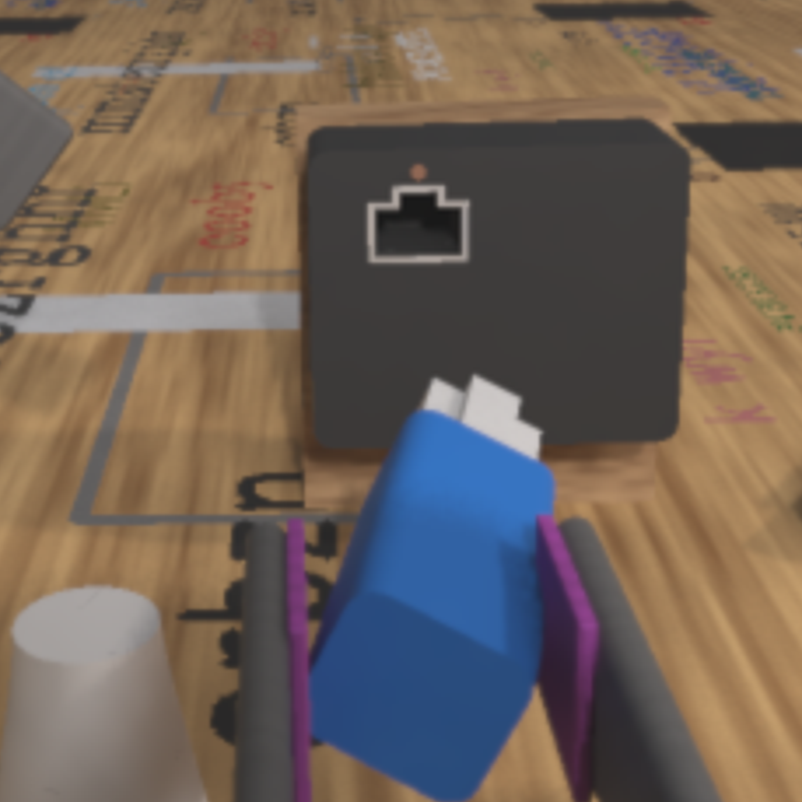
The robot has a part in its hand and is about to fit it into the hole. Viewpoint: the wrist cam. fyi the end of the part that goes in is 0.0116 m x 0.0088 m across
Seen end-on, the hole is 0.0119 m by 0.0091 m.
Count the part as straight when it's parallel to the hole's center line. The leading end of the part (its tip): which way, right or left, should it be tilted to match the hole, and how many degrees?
Left, 11°
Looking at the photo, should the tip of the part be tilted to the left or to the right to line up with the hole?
To the left.
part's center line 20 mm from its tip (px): (452, 518)
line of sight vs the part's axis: 23 degrees
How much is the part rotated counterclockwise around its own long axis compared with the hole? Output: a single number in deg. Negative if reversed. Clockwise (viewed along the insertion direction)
-25
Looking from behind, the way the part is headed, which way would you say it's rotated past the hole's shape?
Clockwise.
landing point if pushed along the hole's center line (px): (418, 260)
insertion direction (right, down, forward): [0.02, -0.26, 0.96]
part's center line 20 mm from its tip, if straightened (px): (501, 523)
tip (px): (472, 431)
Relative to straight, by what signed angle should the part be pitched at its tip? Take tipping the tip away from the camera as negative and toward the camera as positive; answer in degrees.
+4°
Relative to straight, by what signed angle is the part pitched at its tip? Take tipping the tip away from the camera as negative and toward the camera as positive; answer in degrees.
-4°
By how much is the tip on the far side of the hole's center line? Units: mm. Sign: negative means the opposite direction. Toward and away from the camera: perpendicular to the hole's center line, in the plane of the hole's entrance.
4.0
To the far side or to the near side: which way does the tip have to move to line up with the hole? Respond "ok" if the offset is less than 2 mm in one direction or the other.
near side
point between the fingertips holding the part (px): (419, 596)
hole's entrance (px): (418, 232)
